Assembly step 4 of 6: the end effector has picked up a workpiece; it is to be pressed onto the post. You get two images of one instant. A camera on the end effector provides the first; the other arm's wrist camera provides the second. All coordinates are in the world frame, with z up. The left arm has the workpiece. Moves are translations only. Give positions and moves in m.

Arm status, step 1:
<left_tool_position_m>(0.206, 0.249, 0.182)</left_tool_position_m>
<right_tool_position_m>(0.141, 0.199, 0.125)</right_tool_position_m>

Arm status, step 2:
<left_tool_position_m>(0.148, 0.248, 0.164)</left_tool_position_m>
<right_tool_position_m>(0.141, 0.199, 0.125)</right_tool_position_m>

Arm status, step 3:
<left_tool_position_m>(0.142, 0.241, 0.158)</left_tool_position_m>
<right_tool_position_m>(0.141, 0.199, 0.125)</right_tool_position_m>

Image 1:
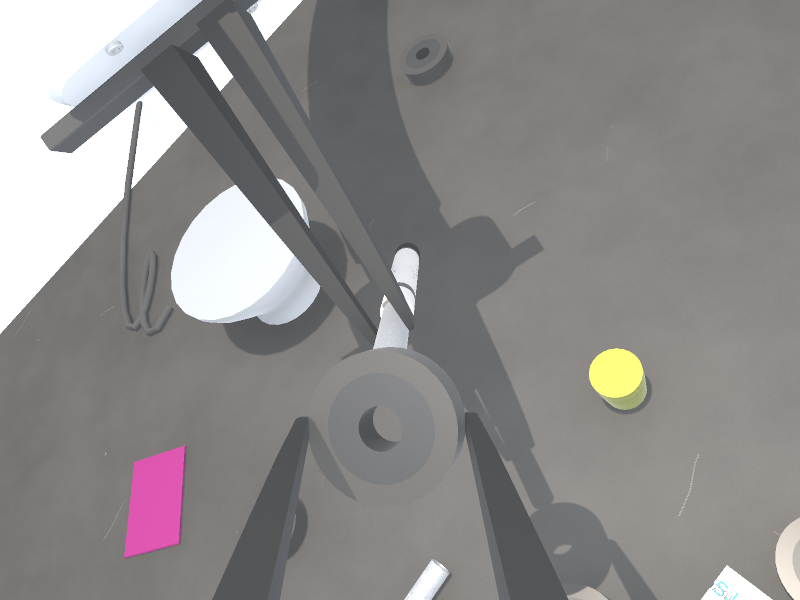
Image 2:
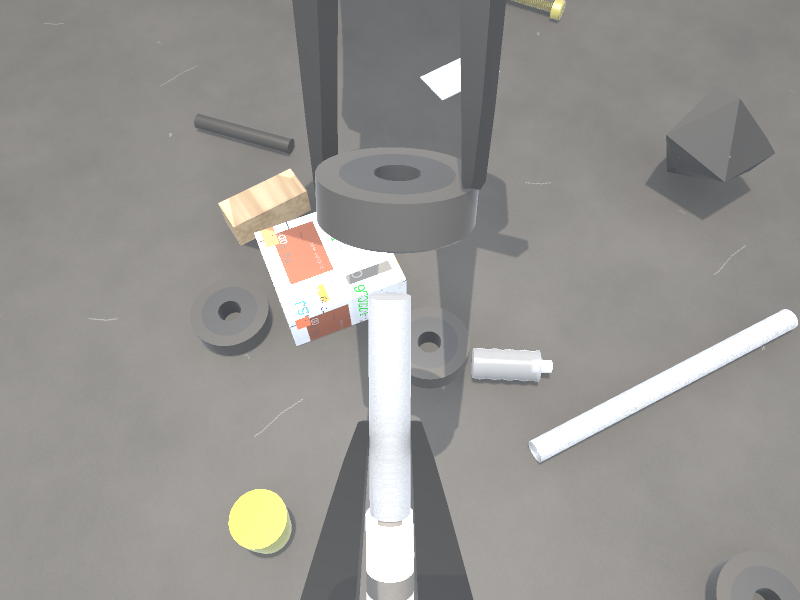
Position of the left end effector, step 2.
(0.148, 0.248, 0.164)
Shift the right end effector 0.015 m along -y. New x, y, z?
(0.141, 0.184, 0.125)
